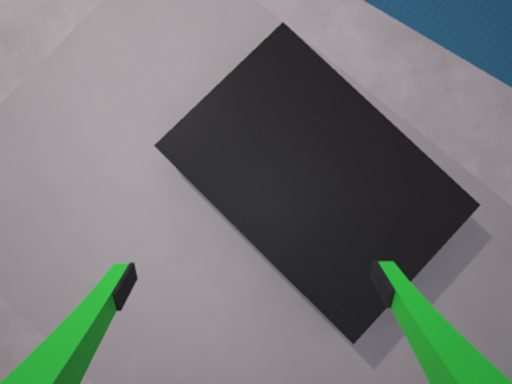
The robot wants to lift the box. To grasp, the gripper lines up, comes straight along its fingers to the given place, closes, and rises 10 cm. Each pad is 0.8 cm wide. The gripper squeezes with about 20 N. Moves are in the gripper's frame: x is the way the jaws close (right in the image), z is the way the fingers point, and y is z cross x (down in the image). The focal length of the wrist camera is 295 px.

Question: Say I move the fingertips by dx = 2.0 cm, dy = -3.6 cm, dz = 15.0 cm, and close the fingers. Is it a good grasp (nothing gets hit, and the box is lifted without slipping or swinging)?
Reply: No

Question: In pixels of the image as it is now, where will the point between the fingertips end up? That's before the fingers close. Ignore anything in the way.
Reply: (279, 105)

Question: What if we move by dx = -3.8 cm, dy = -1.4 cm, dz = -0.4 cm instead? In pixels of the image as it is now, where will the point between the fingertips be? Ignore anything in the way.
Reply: (138, 242)

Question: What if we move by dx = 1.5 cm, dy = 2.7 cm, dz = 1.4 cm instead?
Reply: (287, 296)

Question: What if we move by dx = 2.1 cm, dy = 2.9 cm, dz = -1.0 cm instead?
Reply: (311, 347)

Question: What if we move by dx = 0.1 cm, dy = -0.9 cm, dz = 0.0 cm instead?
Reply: (258, 247)
